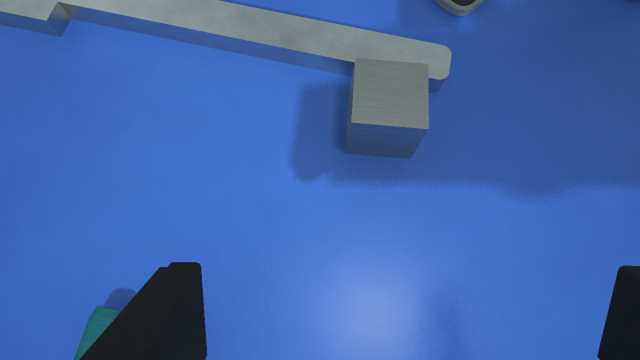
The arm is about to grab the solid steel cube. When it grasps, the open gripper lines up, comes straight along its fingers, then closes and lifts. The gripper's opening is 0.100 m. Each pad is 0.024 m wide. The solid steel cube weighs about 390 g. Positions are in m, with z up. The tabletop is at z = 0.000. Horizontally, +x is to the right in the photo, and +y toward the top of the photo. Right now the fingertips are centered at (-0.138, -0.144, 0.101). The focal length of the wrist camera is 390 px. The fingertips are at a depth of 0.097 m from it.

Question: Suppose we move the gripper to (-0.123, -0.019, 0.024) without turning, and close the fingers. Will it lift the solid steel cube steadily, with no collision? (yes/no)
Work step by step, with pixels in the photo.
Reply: Open fingertips: (292, 69) and (476, 73)
Their height above the table: 0.024 m
Way in: clear.
The fingers overlap it by 0.024 m from their tips.
Width at the pads: 0.038 m
Once gripped, the pads press on it head-on.
Weight: about 390 g
Center of mass: (384, 111)
The pads can hold that.
Answer: yes

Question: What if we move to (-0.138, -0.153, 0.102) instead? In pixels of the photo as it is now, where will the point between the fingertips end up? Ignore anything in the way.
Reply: (411, 350)

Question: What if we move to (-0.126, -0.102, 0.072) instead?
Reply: (413, 189)

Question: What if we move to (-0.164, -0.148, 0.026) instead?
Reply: (306, 325)
